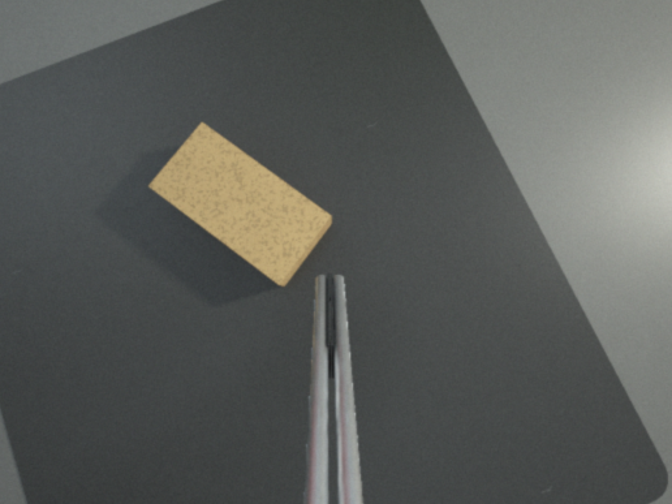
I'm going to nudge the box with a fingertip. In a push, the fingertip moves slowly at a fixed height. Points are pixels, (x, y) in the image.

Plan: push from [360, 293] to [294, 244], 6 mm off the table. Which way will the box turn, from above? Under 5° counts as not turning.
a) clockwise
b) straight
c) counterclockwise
b
